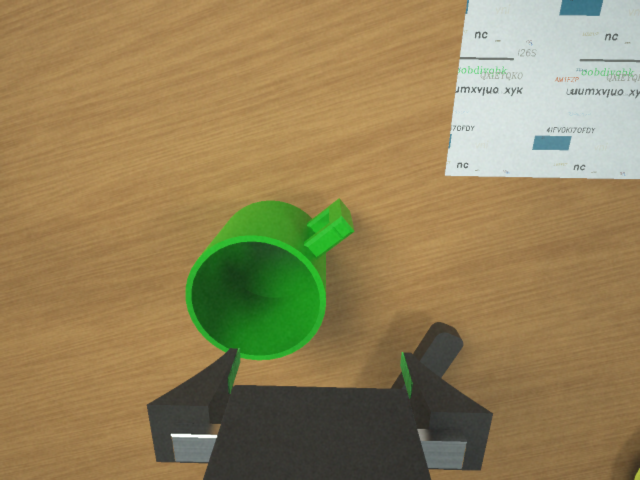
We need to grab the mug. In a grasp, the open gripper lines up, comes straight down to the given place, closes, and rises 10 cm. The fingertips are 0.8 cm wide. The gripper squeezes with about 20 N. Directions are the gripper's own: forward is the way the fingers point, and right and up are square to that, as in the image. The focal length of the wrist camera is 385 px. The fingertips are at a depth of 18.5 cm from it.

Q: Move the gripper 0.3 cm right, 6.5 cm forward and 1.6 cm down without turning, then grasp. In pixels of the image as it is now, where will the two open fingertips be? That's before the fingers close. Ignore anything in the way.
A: [267, 312] and [385, 315]

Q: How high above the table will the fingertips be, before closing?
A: 5.2 cm

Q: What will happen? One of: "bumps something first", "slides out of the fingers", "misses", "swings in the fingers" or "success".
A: success
